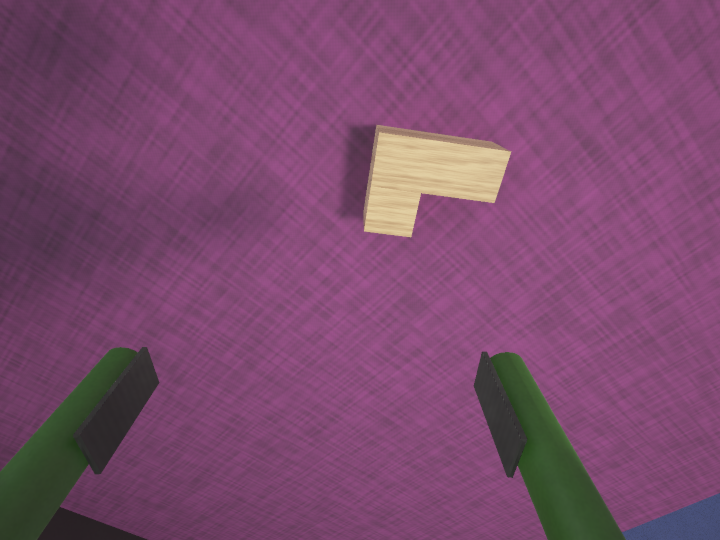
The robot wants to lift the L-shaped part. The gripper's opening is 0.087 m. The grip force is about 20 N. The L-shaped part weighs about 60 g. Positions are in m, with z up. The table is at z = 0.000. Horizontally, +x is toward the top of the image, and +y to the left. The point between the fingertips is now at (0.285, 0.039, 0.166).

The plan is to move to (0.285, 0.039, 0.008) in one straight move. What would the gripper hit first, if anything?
The L-shaped part

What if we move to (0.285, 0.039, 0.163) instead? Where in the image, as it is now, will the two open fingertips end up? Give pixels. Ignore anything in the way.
(158, 357) and (474, 361)

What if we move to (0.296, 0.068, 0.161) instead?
(43, 323) and (371, 327)

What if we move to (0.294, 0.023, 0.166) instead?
(206, 338) and (544, 342)

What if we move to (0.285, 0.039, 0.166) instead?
(154, 364) and (477, 368)

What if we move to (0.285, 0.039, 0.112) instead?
(221, 269) and (438, 272)

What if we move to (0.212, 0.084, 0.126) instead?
(143, 421) and (330, 423)

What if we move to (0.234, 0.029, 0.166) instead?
(227, 478) and (483, 480)
